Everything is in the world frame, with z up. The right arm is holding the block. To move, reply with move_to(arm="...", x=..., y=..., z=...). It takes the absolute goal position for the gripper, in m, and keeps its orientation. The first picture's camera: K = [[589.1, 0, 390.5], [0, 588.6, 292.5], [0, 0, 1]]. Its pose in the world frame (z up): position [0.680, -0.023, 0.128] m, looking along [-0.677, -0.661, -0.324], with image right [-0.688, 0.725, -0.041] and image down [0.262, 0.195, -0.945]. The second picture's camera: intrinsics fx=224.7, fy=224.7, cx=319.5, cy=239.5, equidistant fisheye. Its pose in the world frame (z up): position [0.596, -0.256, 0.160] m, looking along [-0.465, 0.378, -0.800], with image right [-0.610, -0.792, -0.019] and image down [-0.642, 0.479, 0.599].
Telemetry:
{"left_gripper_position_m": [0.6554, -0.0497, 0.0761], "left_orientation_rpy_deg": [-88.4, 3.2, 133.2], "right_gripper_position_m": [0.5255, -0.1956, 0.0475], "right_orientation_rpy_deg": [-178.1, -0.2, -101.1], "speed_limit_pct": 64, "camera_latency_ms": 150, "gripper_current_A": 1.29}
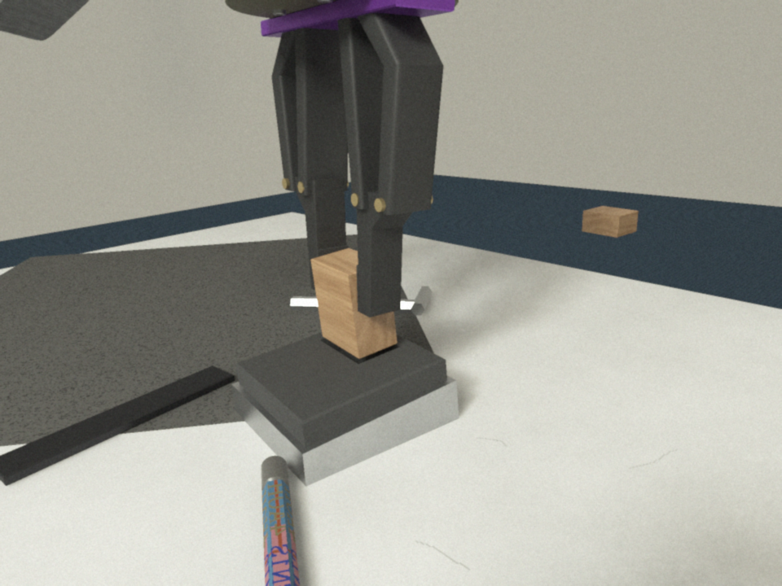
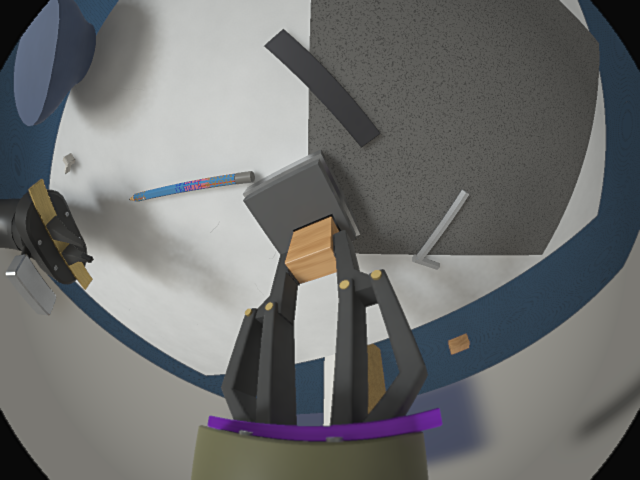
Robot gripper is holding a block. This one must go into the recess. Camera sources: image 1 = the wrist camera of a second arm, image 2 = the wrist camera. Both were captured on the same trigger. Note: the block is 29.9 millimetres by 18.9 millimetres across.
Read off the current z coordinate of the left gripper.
0.0761 m
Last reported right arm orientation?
[-178.1, -0.2, -101.1]
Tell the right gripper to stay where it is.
move_to(arm="right", x=0.5255, y=-0.1956, z=0.0475)
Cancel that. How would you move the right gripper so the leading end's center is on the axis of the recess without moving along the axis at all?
move_to(arm="right", x=0.5255, y=-0.1958, z=0.0475)
